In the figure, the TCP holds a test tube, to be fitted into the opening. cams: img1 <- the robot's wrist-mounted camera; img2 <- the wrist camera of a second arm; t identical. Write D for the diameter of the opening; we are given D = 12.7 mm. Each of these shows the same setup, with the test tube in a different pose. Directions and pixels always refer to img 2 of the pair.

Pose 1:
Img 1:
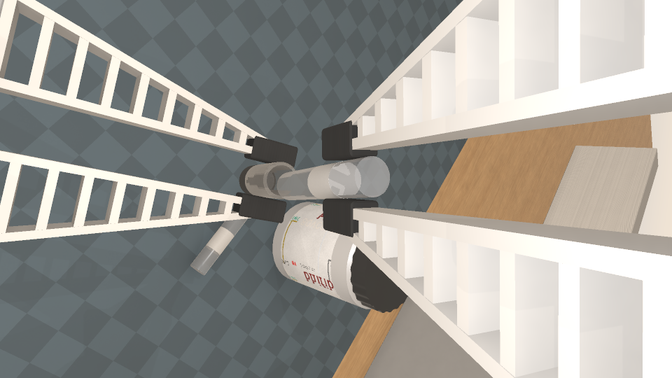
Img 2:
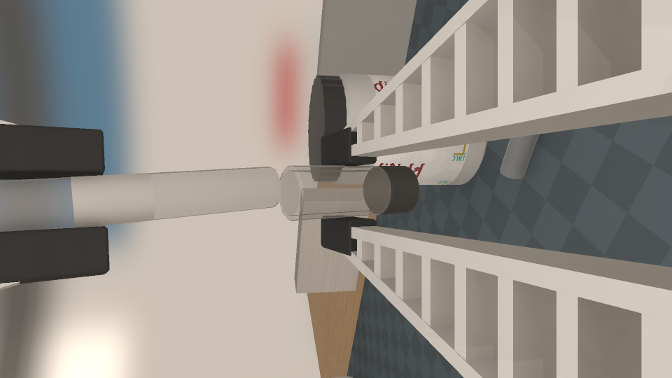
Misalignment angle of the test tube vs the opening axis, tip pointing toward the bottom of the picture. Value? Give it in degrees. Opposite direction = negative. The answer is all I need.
-3
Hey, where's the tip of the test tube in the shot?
(273, 186)

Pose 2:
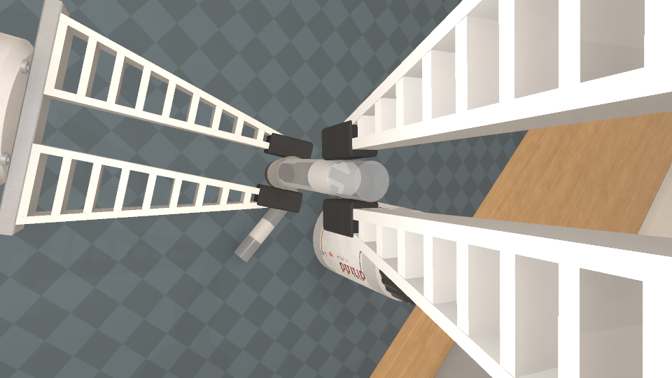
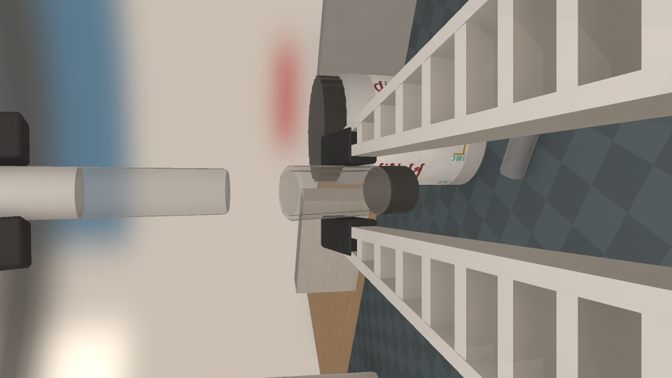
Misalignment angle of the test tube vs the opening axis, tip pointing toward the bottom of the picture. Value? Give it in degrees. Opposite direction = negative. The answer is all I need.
1
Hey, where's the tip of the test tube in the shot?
(227, 191)

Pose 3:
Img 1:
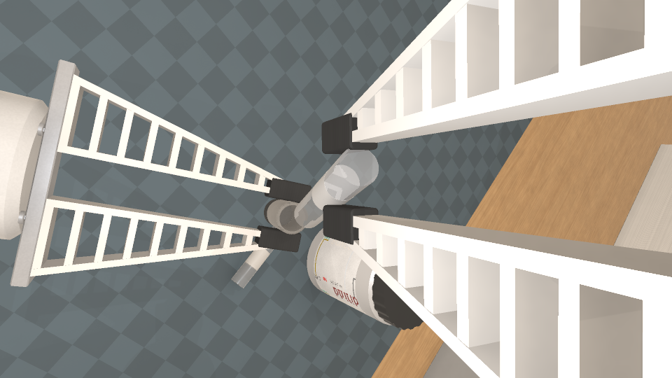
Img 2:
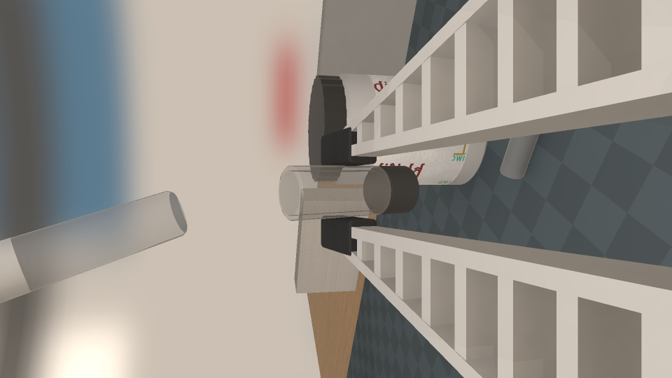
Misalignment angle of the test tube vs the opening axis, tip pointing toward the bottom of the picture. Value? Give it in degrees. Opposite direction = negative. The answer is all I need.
-16
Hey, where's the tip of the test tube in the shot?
(178, 212)
